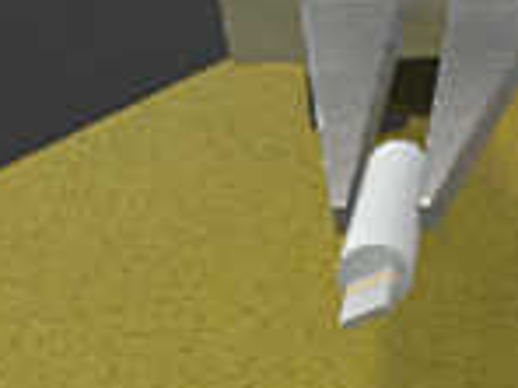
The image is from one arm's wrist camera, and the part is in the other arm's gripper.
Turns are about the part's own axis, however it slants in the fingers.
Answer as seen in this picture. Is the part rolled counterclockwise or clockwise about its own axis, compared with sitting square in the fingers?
Counterclockwise
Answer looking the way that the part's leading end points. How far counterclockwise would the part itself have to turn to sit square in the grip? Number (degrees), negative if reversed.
22.6
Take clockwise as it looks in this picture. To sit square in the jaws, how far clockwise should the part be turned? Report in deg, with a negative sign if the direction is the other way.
22.6
